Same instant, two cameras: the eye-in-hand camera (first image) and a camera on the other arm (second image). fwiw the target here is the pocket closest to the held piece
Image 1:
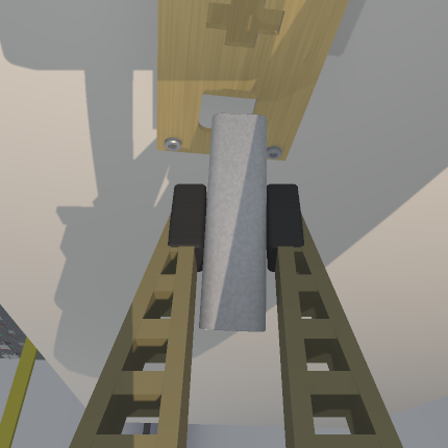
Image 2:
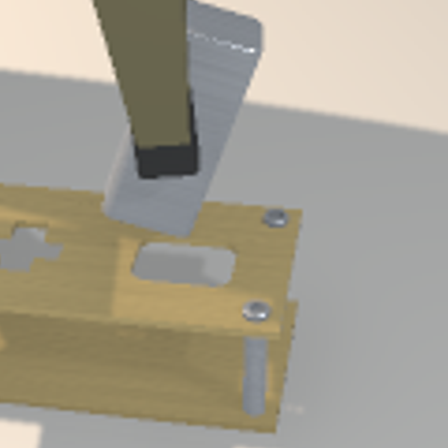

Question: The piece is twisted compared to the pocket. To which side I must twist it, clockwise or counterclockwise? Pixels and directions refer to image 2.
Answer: Clockwise

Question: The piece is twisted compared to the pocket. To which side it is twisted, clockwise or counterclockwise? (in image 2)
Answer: Counterclockwise

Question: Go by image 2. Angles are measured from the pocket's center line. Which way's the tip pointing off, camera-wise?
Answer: Away from the camera.

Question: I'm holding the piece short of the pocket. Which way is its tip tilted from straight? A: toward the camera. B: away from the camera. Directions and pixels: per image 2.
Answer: B

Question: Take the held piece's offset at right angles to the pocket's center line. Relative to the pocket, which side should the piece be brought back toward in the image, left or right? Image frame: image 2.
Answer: Right

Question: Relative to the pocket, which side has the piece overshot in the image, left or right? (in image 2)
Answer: Left

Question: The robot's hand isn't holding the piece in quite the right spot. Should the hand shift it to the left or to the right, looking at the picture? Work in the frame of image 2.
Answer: It should shift it to the right.

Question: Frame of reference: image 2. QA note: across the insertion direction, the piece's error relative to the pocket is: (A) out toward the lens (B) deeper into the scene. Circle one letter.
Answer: B

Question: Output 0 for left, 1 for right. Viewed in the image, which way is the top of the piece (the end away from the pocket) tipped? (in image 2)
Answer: 1
